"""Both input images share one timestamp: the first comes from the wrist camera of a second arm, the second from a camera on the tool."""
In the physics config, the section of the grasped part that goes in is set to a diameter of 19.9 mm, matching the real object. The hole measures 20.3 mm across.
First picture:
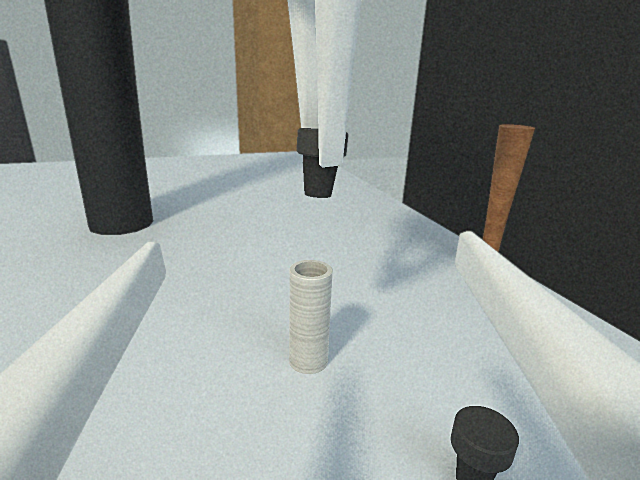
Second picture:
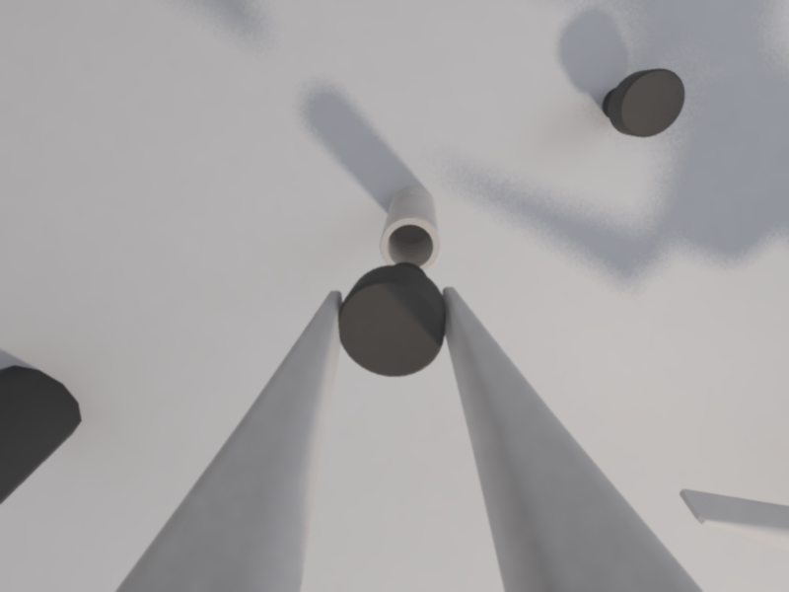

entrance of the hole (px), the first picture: (311, 268)
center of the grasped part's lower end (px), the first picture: (317, 195)
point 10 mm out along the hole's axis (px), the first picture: (311, 254)
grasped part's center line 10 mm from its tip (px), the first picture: (319, 177)
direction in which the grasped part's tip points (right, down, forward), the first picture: [-0.08, 0.95, 0.31]
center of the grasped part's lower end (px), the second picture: (405, 284)
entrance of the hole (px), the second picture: (410, 247)
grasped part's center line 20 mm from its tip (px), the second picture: (397, 307)
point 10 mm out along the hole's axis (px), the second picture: (409, 254)
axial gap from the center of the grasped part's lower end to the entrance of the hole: 47.0 mm
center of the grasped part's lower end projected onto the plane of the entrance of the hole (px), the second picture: (409, 240)
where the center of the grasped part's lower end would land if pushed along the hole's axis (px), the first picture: (315, 268)
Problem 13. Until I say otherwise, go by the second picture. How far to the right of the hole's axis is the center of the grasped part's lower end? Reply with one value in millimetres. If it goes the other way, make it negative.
-0.6
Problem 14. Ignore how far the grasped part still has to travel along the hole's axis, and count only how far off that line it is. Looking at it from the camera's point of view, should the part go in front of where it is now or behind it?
behind
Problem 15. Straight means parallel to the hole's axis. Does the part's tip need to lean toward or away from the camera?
It needs to lean toward the camera.
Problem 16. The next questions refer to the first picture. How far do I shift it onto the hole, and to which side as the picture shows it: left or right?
2.7 mm to the left
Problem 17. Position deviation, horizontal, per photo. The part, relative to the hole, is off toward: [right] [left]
Right
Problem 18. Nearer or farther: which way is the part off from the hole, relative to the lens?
Farther
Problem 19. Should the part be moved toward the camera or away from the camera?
toward the camera
